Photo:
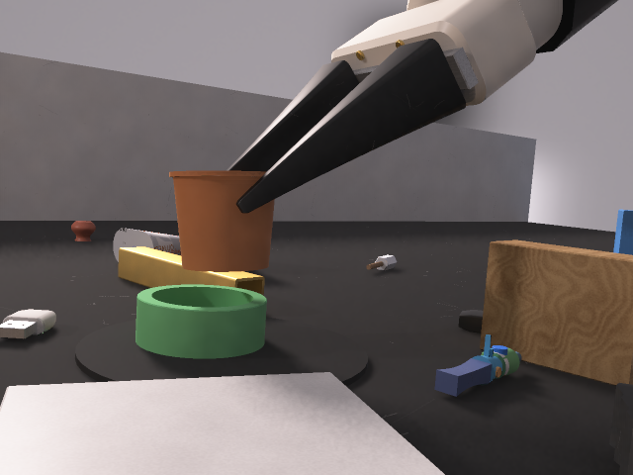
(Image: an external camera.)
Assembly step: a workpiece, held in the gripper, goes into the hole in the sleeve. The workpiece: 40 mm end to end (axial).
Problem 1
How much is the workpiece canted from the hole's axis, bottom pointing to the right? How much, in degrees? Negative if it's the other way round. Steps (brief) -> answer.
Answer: Bottom at [226, 266]
30 mm back along its center line: [225, 196]
If it were straight, that would be at [229, 196]
The difference has a component of 4.2 px to the left
At about 2.39 px/mm, that's 4.2 / 2.39 = 1.8 mm
Its top leans asin(1.8 / 30) = 3° that way, so its bottom points to the right
So: 3

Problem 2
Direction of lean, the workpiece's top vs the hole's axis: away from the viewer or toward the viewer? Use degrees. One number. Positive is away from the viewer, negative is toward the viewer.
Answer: 2

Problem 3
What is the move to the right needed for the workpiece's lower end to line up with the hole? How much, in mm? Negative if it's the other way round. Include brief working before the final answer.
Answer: Bottom at [226, 266], hole at [203, 296]
Gap along the axis ≈ 13.2 mm
Pushed straight in, it lands at [224, 297]
Its miss has a component of 21.1 px to the right
Scale that way ≈ 2.36 px/mm
Offset = 21.1 / 2.36 = 8.9 mm
So: -8.9
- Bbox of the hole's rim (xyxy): [151, 286, 253, 307]
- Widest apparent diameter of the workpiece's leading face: 86 px
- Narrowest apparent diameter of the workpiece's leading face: 10 px
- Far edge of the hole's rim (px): [204, 286]
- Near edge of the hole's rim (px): [201, 307]
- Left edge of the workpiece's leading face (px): [182, 267]
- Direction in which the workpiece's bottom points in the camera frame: [0.00, 1.00, 0.07]
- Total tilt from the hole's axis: 4°
